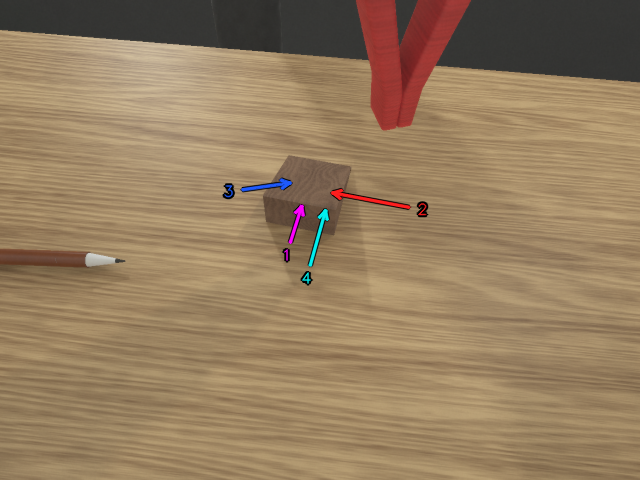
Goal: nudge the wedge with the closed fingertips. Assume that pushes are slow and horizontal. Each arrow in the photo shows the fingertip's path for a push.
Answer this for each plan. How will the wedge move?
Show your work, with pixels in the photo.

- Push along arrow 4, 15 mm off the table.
Center of mass: (307, 194)
Path: (310, 265) to (325, 210)
Looking along the push, its line passes 17 mm right of the center of mass.
Pushing on the right turns it counterclockwise.
Answer: It slides, and turns counterclockwise by about 30° (seen from above).
